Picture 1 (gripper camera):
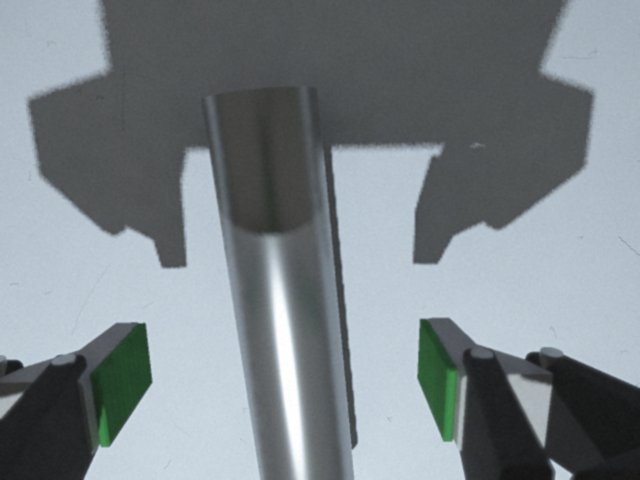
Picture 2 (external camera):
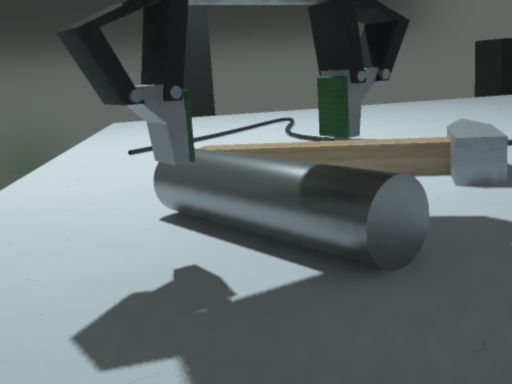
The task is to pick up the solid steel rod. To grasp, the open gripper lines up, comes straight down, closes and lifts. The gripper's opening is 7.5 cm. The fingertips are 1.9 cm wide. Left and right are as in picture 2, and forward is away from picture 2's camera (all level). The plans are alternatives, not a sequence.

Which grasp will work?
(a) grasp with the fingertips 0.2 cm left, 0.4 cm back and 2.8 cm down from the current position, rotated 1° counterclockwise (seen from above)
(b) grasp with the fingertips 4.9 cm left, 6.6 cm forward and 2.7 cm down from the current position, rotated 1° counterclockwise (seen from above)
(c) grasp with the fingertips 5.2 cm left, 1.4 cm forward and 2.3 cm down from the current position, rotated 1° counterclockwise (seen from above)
(a)
